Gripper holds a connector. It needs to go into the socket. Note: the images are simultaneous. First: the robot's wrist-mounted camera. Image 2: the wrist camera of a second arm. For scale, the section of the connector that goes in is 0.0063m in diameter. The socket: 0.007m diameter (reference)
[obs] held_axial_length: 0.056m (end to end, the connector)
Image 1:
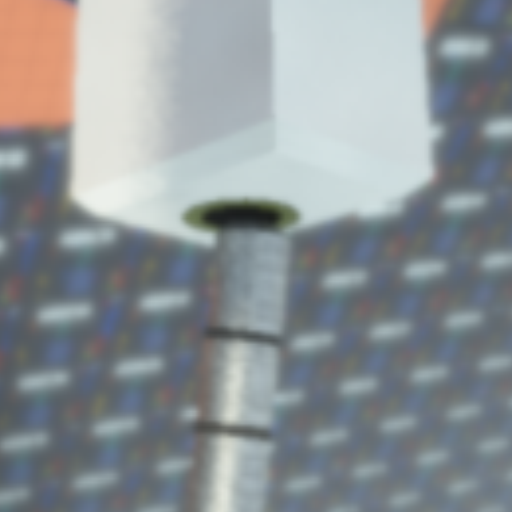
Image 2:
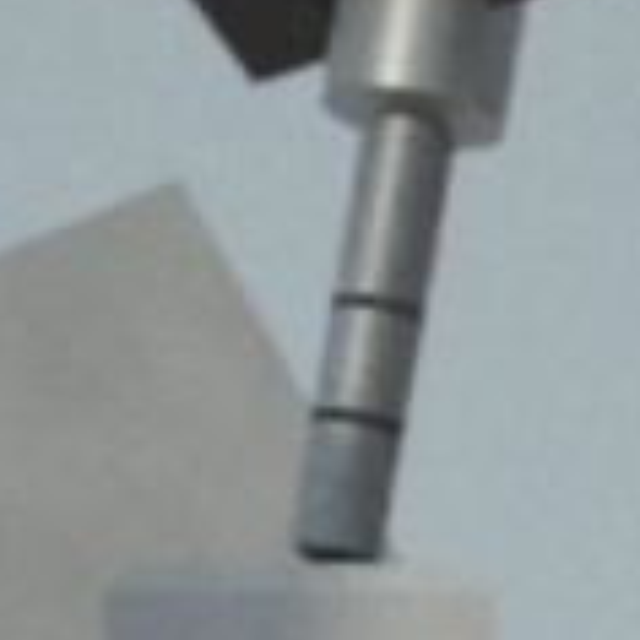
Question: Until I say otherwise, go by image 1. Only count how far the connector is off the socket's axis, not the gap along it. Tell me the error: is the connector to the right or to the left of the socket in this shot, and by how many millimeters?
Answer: To the right, 1 millimeter
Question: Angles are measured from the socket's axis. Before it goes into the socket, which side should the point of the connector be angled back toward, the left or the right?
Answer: It should be angled back toward the left.
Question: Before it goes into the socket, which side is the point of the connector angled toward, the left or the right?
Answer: It's angled toward the right.
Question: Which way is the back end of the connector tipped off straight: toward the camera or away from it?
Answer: The back end is tipped away from the camera.
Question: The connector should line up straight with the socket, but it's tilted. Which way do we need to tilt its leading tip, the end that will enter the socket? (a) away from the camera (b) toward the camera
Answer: a
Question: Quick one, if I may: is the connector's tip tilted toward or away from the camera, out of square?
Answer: Toward
